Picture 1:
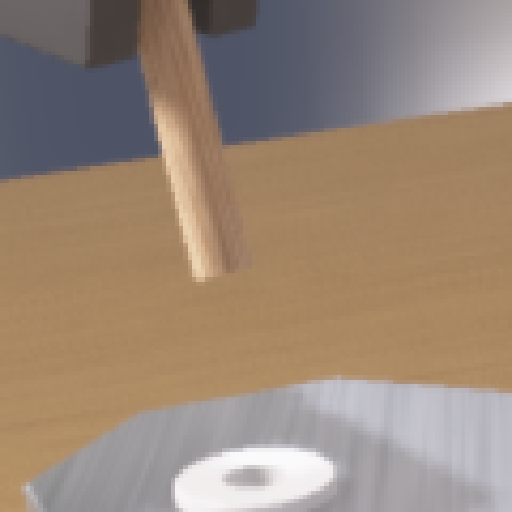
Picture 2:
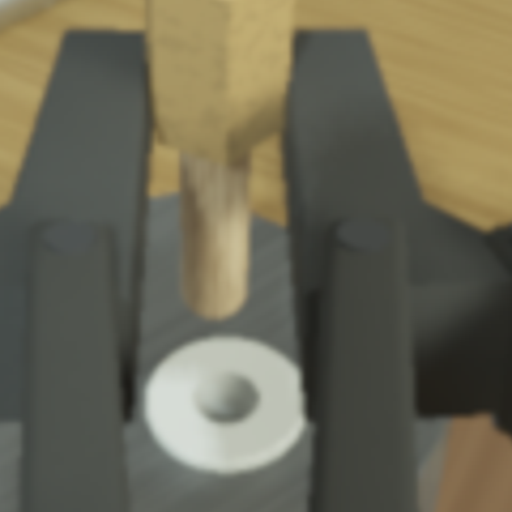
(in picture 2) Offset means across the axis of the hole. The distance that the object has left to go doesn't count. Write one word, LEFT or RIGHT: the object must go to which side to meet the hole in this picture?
RIGHT
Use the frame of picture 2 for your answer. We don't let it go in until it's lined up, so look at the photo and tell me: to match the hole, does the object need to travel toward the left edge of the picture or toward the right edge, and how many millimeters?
Toward the right edge, 1.7 mm
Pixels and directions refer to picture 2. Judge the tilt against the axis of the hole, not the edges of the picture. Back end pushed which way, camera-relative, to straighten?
Away from the camera.
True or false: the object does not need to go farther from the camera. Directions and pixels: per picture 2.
False
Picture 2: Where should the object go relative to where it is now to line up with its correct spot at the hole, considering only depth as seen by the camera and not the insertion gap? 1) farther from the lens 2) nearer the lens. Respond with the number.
1
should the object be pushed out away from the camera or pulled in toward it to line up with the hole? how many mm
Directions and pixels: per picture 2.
pushed out away from the camera, 4.0 mm
